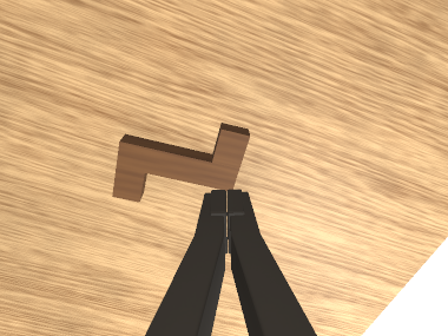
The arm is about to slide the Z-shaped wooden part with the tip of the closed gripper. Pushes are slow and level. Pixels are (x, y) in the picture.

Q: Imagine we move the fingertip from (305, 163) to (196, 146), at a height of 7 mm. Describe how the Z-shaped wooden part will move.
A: It slides, and turns counterclockwise by about 20° (seen from above).
